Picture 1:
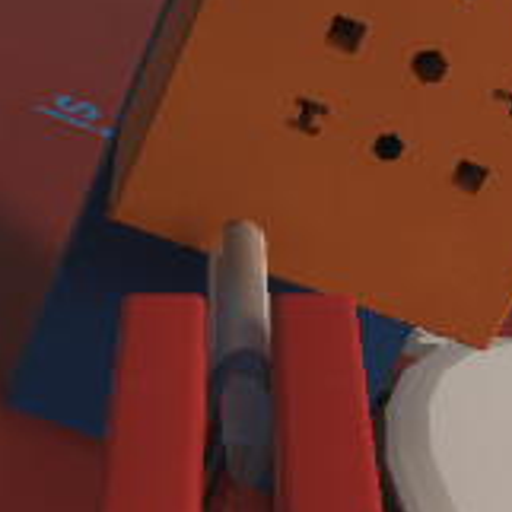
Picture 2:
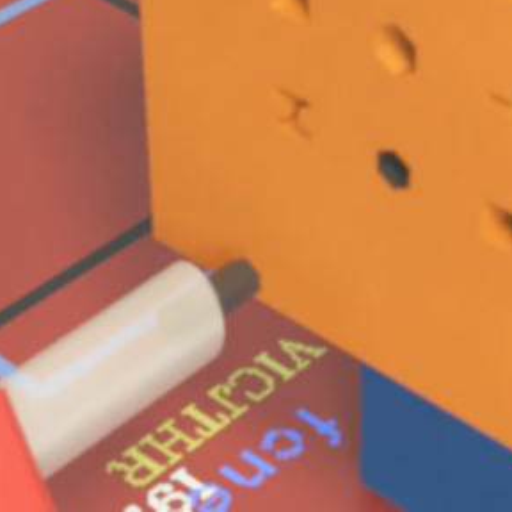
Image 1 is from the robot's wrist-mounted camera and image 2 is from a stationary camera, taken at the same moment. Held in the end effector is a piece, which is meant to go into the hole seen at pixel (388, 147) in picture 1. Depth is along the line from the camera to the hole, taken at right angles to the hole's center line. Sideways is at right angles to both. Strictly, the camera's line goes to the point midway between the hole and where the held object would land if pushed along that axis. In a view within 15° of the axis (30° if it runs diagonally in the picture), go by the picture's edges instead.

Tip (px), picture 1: (236,231)
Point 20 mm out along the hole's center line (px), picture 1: (404,218)
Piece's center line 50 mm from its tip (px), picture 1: (239,464)
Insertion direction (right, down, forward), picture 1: [-0.01, -0.42, 0.91]
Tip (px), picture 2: (247,274)
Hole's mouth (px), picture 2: (393,169)
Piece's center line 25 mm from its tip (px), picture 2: (37,419)
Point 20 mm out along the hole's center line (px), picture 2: (226,284)
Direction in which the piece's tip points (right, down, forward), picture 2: [0.58, -0.42, 0.69]
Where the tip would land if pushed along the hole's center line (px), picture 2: (272,257)
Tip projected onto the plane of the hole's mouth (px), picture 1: (236,220)

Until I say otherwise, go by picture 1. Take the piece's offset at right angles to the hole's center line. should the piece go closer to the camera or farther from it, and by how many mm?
closer to the camera, 8.3 mm

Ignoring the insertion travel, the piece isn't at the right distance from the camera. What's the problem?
It's too far from the camera.
